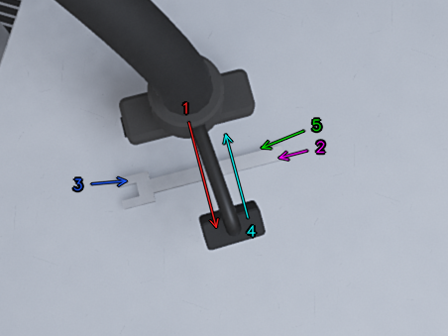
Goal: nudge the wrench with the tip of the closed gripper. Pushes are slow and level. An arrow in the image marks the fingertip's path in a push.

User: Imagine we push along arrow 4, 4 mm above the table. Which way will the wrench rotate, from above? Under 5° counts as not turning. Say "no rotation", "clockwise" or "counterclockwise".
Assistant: counterclockwise
